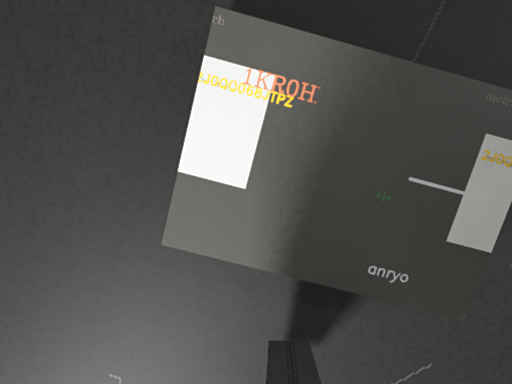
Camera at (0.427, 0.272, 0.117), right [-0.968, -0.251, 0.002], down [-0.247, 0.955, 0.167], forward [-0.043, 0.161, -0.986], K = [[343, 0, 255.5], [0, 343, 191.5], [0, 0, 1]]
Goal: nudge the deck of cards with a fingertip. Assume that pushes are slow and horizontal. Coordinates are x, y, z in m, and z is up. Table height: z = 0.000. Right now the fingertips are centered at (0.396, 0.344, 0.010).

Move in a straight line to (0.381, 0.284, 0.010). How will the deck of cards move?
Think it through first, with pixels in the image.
The push goes from (288, 363) to (385, 209).
In the image, it goes mostly up.
The center of mass is at (341, 171).
The push's line passes right of the center of mass.
Pushing up, right of the center of mass, turns it counterclockwise.
Answer: It slides, and turns counterclockwise by about 25° (seen from above).

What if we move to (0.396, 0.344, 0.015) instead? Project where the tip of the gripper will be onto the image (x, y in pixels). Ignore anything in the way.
(289, 374)
